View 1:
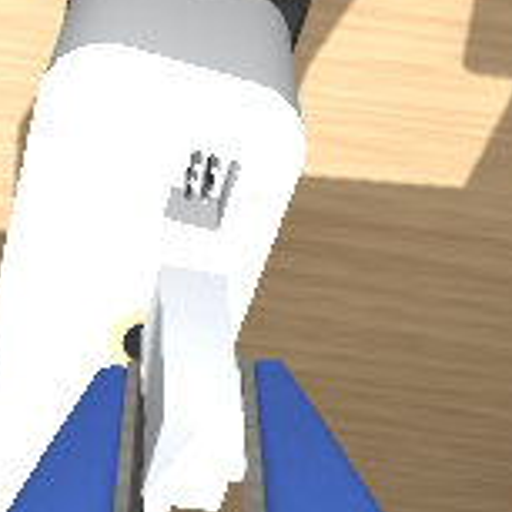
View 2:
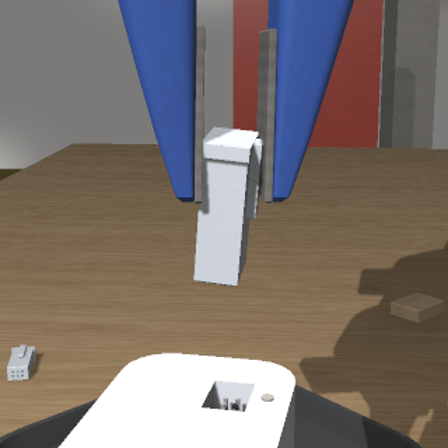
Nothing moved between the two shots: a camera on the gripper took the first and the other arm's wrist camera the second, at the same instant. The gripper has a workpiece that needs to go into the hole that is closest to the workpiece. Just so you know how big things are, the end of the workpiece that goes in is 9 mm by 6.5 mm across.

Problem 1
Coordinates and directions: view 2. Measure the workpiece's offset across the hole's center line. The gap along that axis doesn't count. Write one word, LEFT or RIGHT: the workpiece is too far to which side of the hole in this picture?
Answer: LEFT
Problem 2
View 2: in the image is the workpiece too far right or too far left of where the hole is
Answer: too far left
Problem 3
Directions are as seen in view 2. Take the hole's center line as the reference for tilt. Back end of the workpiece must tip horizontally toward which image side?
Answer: Left
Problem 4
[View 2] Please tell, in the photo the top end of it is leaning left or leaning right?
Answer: right
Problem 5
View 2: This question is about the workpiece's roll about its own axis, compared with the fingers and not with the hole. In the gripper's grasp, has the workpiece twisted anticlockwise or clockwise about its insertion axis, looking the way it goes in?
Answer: Clockwise
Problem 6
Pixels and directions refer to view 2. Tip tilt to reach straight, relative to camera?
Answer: 6° toward the camera.
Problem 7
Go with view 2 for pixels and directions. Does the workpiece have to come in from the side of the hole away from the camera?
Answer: No
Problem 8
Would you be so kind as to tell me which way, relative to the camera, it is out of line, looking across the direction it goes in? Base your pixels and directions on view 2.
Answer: Toward the camera
